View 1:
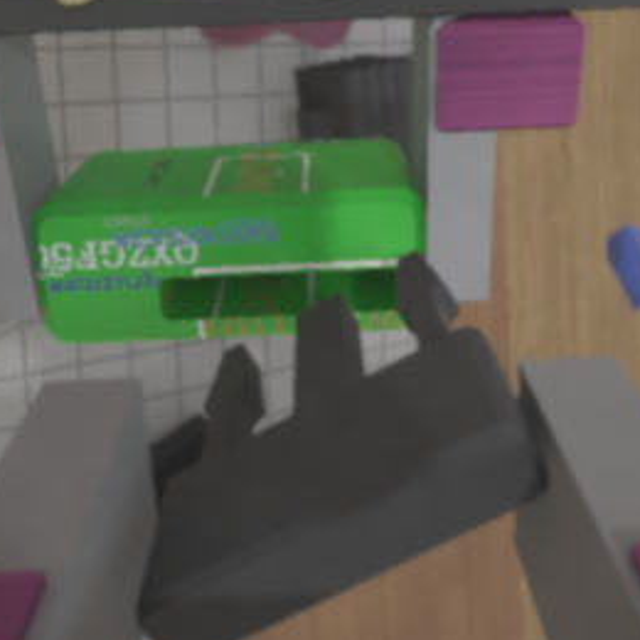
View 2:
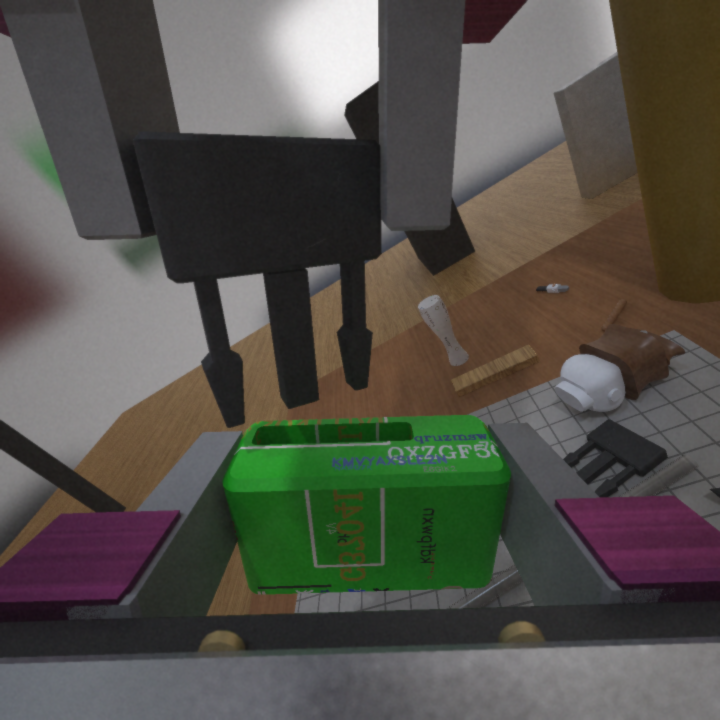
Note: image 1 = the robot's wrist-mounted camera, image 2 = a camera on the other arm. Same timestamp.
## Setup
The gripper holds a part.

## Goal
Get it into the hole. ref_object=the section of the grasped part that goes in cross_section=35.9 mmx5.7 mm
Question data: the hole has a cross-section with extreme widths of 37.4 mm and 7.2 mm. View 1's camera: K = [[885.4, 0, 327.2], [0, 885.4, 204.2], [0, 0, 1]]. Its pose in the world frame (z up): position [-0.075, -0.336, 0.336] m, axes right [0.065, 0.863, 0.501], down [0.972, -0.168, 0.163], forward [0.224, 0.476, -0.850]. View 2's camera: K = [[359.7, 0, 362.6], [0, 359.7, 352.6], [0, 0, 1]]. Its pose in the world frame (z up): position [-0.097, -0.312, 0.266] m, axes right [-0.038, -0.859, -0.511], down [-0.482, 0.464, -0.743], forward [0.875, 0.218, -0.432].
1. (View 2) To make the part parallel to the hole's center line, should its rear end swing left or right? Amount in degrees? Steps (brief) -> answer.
Leading end at x=299, y=400
50 mm back along its center line: x=270, y=144
If it were straight, that would be at x=270, y=144
The difference has a component of 0.0 px right
At about 6.11 px/mm, that's 0.0 / 6.11 = 0.0 mm
Its rear end leans asin(0.0 / 50) = 0° that way
Answer: 0°

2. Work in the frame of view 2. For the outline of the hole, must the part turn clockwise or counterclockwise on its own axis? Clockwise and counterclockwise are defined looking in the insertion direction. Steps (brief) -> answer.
Across its leading end, its midline runs from x=225, y=421 to x=363, y=382
Matched to the hole, that would run from x=228, y=402 to x=371, y=398
So it's rolled about 27° counterclockwise
Answer: clockwise

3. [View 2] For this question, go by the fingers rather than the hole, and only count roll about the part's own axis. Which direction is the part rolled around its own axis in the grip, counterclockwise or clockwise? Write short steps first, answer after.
Across its leading end, its midline runs from x=225, y=421 to x=363, y=382
Square in the fingers, that would run from x=228, y=402 to x=371, y=398
So it's rolled about 27° counterclockwise
Answer: counterclockwise
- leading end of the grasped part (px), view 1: x=327, y=317
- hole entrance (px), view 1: x=281, y=294
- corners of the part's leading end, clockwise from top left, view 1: x=221, y=352, x=417, y=247, x=436, y=280, x=241, y=383
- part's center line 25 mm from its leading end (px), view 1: x=331, y=407
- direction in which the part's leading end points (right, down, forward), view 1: [-0.02, -0.30, 0.95]
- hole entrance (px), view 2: x=333, y=433
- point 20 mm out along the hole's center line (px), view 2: x=327, y=356
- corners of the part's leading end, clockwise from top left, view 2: x=222, y=414, x=357, y=377, x=368, y=387, x=227, y=428
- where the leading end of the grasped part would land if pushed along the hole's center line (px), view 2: x=303, y=434
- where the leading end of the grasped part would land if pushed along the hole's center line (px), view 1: x=326, y=291
